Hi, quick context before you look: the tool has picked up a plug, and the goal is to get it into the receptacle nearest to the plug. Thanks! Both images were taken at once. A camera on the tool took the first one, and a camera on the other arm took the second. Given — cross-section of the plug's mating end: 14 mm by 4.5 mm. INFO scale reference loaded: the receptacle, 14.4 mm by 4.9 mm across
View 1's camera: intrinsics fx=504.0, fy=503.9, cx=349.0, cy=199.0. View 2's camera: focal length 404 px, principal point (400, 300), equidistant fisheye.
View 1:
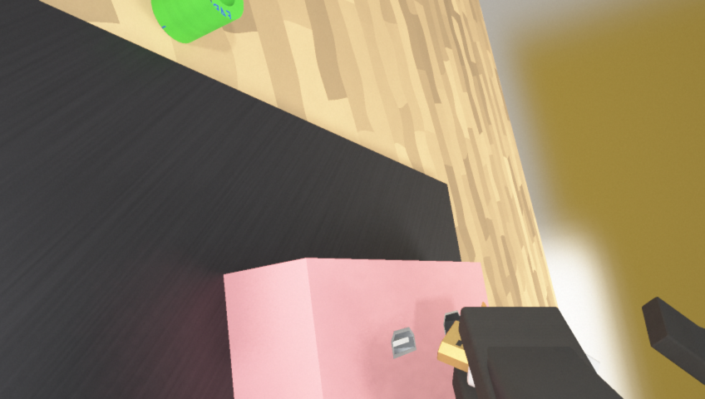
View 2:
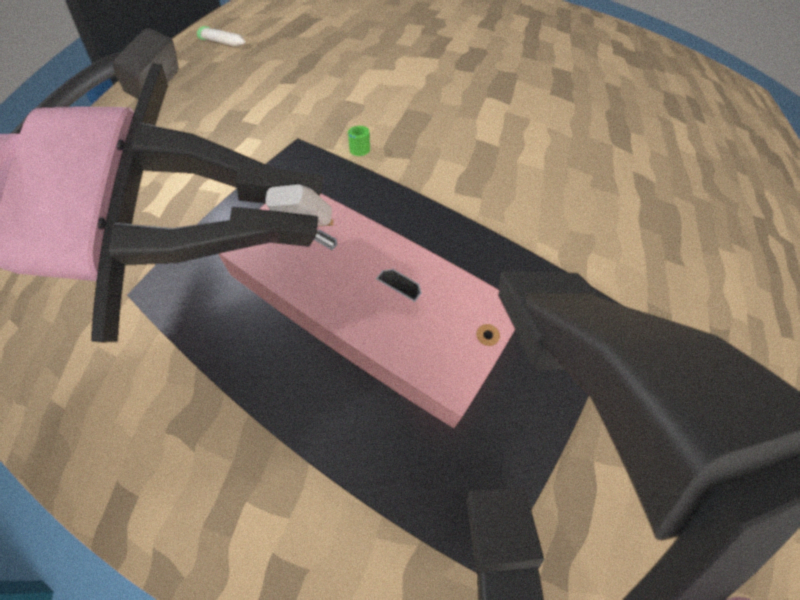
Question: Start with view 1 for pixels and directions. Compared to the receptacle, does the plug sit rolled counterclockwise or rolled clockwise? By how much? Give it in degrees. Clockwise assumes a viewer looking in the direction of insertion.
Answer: Counterclockwise, 29°

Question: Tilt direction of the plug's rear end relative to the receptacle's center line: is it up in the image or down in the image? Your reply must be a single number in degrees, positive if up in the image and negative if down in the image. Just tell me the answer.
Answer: -26

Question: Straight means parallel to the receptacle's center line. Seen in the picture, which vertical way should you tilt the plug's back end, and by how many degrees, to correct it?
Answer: Up, 26°
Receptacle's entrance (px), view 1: (403, 341)
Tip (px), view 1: (447, 337)
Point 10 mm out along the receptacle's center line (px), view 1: (437, 338)
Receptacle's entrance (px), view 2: (323, 238)
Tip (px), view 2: (320, 221)
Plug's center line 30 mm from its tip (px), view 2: (290, 200)
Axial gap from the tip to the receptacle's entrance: 1.28 cm
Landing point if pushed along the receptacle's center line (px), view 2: (323, 238)
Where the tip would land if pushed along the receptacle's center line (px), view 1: (403, 341)

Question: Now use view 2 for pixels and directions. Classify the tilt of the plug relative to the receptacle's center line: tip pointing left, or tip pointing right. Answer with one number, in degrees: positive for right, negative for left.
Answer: +19

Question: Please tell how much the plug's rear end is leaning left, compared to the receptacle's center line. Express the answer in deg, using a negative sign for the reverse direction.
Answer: +19

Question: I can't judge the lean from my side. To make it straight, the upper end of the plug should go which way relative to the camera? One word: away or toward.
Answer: away
